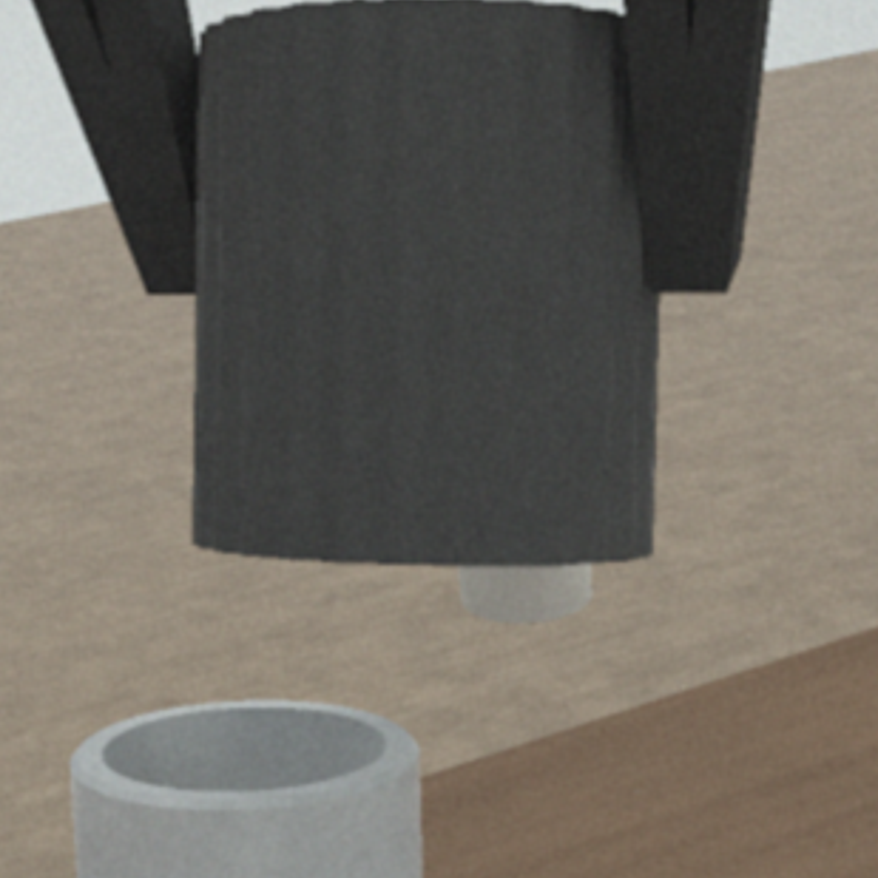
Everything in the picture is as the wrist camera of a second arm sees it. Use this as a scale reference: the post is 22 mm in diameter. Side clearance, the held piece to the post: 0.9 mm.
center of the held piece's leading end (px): (420,547)
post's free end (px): (244,746)
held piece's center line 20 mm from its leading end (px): (427,213)
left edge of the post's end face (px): (77,751)
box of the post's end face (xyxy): [77, 700, 411, 800]
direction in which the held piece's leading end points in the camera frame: [-0.02, 1.00, 0.05]
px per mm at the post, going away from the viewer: 4.7
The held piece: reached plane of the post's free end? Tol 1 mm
no
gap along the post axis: 1.32 cm
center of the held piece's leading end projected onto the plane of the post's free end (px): (426,758)
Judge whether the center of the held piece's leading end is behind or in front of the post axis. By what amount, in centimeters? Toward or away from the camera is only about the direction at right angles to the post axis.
0.36 cm in front
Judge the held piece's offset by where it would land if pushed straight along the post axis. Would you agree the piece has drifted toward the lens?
Yes
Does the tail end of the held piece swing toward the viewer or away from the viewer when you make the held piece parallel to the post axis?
toward
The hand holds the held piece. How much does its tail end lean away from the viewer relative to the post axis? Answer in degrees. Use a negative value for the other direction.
7
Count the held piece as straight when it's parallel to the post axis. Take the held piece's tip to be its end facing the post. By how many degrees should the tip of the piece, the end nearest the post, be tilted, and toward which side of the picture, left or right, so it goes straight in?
3° to the right
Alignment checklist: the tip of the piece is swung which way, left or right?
left
